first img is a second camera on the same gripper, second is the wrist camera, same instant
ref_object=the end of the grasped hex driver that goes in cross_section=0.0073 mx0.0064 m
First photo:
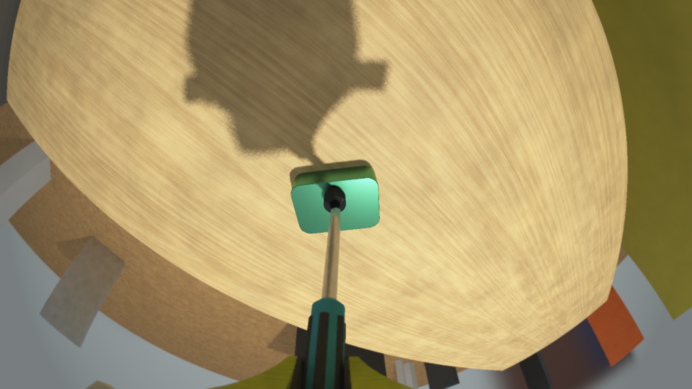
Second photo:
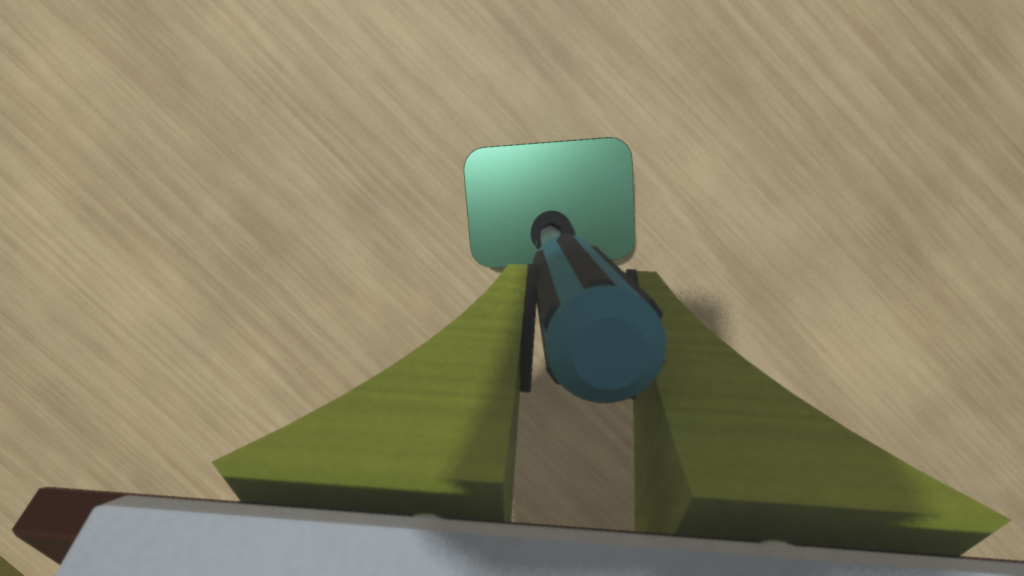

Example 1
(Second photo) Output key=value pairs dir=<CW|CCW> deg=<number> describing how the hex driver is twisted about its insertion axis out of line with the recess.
dir=CW deg=6.7
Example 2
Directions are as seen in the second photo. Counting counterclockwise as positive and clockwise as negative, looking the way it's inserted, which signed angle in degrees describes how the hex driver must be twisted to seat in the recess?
6.7°
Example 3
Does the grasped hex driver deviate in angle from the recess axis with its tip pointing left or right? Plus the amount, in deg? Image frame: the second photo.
left, 3.0°
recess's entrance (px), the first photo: (334, 204)
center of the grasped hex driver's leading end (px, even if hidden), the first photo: (335, 211)
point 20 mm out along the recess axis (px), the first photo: (334, 223)
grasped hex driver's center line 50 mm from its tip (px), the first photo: (331, 269)
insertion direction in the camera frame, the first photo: [-0.04, -0.55, 0.84]
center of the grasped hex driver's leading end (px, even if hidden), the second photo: (549, 235)
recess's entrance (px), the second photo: (551, 233)
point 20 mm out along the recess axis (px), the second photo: (551, 239)
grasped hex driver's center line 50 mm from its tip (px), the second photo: (558, 253)
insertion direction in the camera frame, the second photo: [0.06, -0.19, 0.98]
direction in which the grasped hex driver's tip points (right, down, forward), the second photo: [0.01, -0.19, 0.98]
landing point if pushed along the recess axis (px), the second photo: (549, 233)
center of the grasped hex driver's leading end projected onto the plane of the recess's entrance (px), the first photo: (335, 204)
